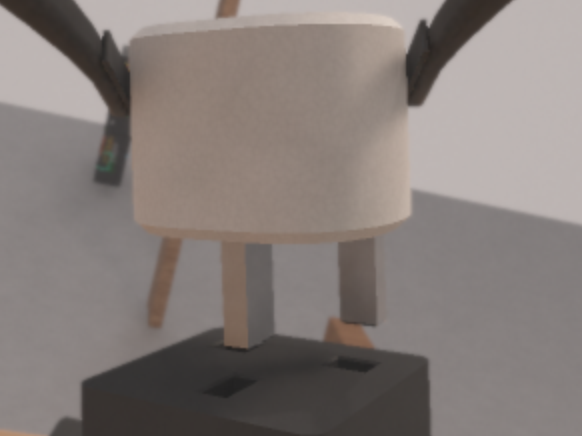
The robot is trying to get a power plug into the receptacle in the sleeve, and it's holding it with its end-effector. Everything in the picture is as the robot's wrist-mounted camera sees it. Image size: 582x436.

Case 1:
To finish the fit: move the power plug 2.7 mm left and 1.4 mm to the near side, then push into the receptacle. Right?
No. Turn the power plug 4.1 deg clockwise, as seen from its back end. Then make that move, and guide it straight in.

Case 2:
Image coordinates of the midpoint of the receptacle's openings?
(258, 370)

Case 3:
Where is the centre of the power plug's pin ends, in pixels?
(274, 330)

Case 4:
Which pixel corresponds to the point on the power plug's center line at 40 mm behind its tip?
(266, 73)

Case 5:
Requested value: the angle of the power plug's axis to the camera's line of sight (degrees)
75.0 deg

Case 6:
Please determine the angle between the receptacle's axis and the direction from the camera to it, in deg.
72.6 deg

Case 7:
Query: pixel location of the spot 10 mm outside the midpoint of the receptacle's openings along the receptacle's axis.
(256, 305)

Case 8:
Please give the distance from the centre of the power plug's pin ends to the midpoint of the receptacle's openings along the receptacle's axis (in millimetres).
5.6 mm

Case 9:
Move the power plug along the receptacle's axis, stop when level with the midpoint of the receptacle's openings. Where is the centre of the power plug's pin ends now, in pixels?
(275, 366)

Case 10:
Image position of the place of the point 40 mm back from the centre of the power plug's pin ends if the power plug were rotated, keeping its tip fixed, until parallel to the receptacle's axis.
(266, 73)
